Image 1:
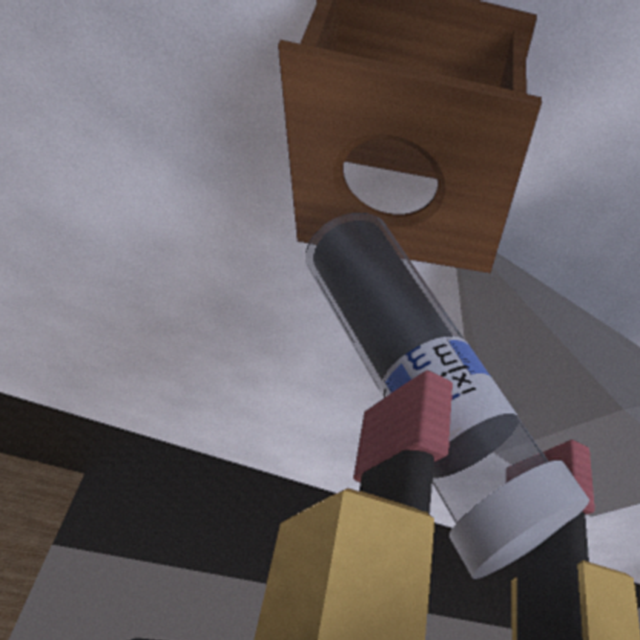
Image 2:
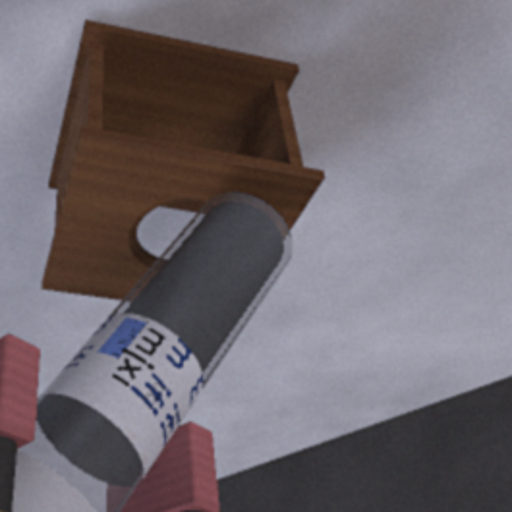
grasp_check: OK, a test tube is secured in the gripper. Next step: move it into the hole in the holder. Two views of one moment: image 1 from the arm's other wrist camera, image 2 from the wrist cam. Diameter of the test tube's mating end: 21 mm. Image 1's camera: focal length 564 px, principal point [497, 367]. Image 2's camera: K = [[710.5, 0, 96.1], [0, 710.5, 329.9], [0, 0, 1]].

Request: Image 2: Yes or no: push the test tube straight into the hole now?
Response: No. Swing the test tube's rear end 30.3 deg right and 13.6 deg away from the camera, pivoting on its tip. Shift the test tube 13.1 mm left and 8.6 mm away from the camera. Then push it straight in.
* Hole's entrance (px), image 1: [389, 184]
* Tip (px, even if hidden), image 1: [346, 245]
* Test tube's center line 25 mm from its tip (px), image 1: [394, 320]
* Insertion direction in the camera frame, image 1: [0.01, -0.83, 0.56]
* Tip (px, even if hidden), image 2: [246, 233]
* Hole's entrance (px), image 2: [184, 238]
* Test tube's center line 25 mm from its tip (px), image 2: [188, 308]
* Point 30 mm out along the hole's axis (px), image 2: [193, 350]
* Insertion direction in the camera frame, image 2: [0.01, -0.83, 0.56]
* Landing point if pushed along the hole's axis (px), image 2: [241, 204]
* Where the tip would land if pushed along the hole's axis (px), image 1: [352, 221]
